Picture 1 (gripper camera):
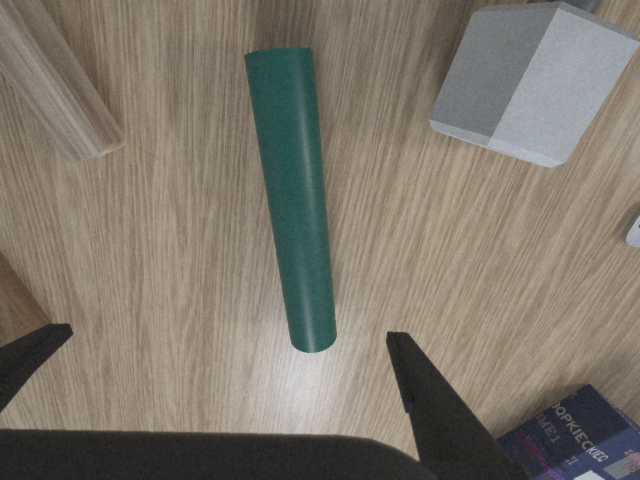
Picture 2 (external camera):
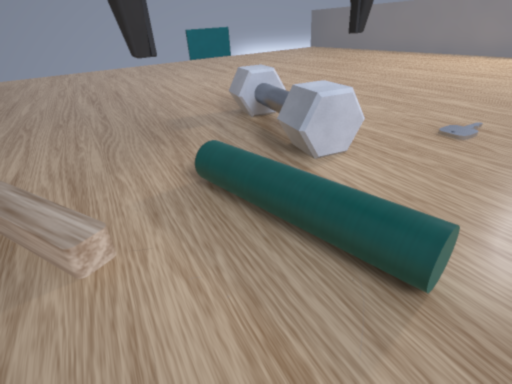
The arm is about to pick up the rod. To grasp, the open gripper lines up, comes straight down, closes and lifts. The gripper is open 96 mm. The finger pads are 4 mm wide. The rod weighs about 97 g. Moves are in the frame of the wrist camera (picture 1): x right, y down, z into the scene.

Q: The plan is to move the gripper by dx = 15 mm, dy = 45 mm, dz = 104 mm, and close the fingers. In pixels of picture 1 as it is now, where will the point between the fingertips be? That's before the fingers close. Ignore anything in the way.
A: [300, 353]

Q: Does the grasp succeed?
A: No
